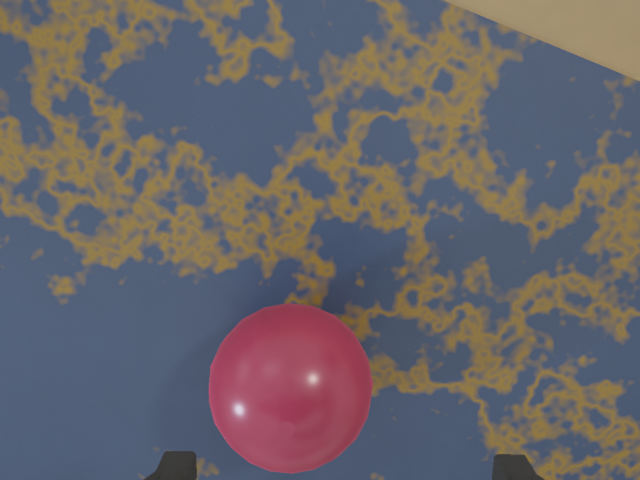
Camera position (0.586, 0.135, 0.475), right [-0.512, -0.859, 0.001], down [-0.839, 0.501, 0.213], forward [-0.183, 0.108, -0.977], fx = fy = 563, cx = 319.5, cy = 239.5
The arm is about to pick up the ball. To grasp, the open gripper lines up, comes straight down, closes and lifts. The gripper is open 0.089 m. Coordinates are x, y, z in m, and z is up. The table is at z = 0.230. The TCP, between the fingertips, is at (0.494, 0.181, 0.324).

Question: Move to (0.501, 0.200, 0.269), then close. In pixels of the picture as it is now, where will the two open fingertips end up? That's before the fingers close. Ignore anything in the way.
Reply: (174, 389) and (398, 391)

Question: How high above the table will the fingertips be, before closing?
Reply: 0.039 m

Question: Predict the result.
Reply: It's held firmly, and lifts cleanly.
